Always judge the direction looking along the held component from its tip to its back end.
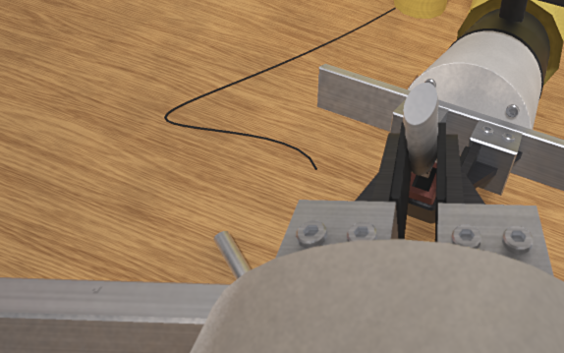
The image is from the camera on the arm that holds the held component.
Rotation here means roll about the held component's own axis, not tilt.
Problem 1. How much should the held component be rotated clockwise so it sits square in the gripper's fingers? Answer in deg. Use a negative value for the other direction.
18.2
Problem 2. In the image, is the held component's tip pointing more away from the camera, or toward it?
away
